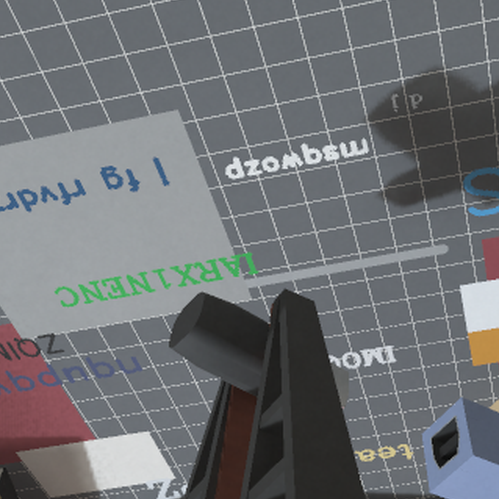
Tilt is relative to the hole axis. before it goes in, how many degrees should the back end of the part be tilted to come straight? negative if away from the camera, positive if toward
-5°
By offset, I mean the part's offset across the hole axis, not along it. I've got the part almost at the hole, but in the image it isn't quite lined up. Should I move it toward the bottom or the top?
bottom
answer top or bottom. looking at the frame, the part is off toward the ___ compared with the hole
top
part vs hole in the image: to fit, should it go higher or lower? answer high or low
low
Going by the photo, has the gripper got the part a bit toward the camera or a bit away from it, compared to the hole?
A bit toward the camera, 1.2 mm.
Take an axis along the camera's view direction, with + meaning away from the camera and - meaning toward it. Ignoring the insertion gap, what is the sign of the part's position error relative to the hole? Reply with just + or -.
-
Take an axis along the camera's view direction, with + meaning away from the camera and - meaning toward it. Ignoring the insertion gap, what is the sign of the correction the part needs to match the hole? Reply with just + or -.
+
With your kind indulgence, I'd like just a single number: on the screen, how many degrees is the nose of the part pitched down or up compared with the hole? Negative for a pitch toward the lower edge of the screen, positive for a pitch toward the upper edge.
-6°
